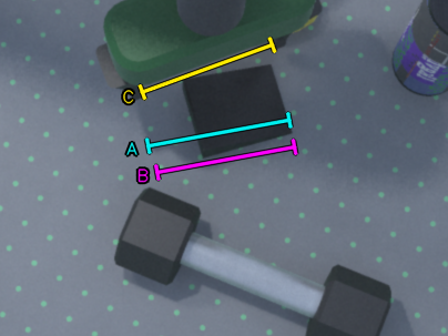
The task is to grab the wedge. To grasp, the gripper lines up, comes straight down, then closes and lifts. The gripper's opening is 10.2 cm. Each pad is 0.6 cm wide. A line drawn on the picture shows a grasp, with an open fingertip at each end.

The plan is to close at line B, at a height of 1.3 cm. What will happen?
The fingers miss it, and close on air.
